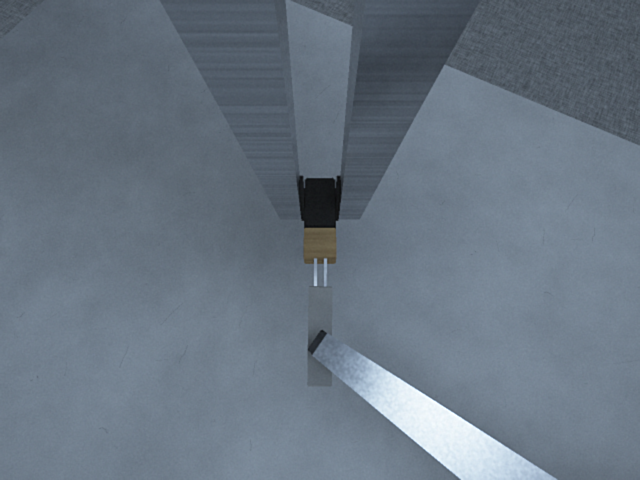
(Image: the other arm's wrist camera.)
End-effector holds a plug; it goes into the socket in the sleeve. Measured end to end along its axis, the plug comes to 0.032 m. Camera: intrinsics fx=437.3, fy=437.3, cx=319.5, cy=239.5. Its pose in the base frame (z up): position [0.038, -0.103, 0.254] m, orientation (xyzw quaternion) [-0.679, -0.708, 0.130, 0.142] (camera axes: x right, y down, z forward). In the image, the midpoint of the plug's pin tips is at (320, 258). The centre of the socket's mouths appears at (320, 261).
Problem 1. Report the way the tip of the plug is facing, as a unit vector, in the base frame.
[-0.99, -0.03, 0.16]
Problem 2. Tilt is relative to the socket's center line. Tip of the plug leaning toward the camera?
Yes
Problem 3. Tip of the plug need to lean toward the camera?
No
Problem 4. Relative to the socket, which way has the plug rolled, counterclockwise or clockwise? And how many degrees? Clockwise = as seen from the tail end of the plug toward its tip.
Unclear from this view: probably between 20° clockwise and 17° counterclockwise. I'd look again from closer, or from another side.
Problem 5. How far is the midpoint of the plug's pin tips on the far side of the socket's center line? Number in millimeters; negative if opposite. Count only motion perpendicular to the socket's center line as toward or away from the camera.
-3.4
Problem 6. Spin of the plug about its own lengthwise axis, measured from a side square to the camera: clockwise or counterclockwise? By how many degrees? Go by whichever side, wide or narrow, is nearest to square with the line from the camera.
Can't tell exactly from this view: somewhere between 10° clockwise and 27° counterclockwise. A closer look or another angle would help.
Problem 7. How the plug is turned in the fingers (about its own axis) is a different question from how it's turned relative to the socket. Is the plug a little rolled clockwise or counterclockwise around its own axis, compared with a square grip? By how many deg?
Can't tell exactly from this view: probably between 11° clockwise and 27° counterclockwise. A closer look or another angle would help.
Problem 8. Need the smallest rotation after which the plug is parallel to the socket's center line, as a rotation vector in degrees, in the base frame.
[0, -6, 0]
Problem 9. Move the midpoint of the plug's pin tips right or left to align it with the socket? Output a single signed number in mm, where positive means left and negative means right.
0.1
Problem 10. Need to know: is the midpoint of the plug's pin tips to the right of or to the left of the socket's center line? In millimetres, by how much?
0.1 mm right
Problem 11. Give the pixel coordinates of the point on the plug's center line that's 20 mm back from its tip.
(319, 336)
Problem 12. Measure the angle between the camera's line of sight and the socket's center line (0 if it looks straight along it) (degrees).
74
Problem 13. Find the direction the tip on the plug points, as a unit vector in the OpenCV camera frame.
[0.01, -0.98, 0.22]
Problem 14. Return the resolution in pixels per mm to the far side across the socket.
1.0
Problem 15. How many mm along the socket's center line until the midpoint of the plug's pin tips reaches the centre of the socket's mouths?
0.2 mm
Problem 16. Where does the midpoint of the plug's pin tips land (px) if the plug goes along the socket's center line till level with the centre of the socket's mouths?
(320, 257)
